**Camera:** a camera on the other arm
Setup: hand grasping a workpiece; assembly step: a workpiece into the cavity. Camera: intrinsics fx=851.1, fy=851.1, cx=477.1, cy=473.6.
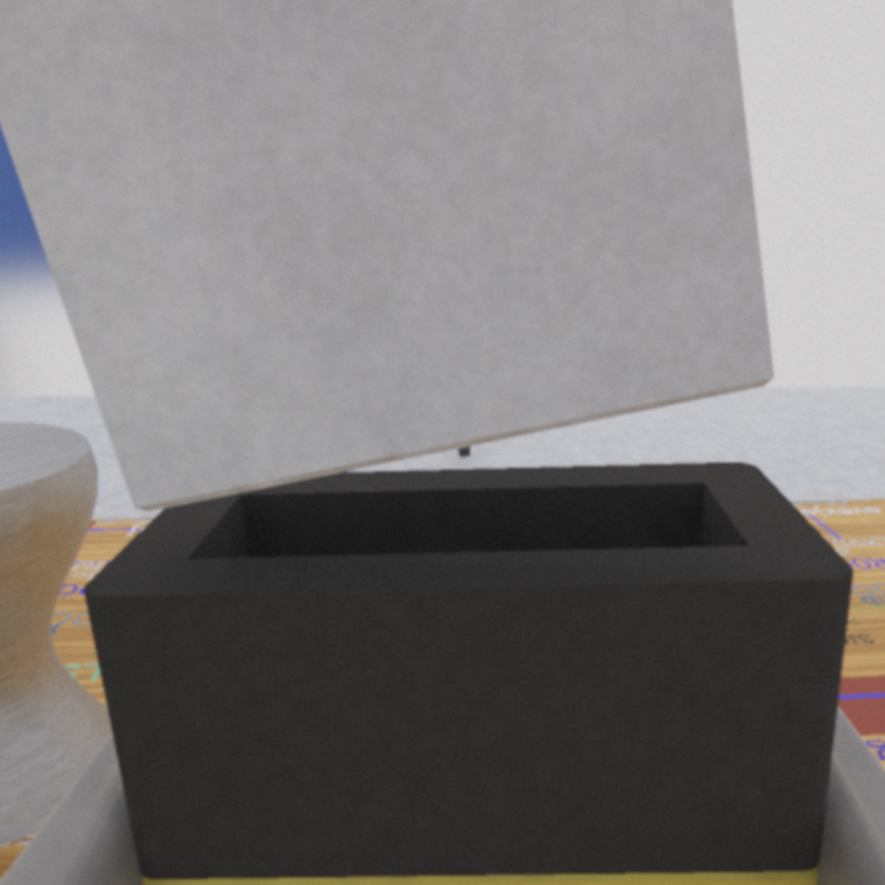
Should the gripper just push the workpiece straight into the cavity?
Not yet. Tilt the workpiece's back end 10° to the right, pivoting on its leading end. Shift the workpiece 1 mm to the right and 8 mm away from the viewer. Then slide it straight in.

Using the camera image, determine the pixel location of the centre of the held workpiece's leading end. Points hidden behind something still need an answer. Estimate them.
[451, 427]

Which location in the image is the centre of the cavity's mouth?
[468, 517]

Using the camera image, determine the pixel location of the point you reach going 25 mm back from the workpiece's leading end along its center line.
[367, 53]

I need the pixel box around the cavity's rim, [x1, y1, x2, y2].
[187, 482, 749, 559]

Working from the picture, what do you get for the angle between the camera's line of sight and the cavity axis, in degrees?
69°

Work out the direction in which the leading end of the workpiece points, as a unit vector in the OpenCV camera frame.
[0.21, 0.94, 0.29]

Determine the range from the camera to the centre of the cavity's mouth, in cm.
7.2 cm

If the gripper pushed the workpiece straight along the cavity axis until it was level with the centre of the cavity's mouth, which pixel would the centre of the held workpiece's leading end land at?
[457, 554]

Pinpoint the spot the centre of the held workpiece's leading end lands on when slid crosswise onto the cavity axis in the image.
[463, 402]
